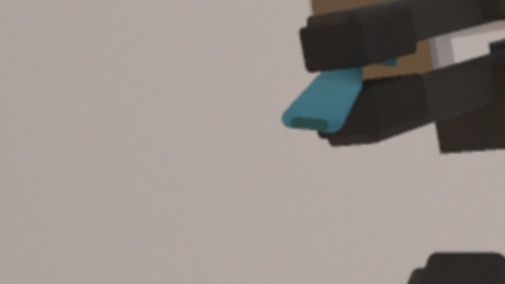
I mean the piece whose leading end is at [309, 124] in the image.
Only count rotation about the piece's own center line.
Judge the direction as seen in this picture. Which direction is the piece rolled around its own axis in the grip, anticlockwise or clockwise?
Clockwise
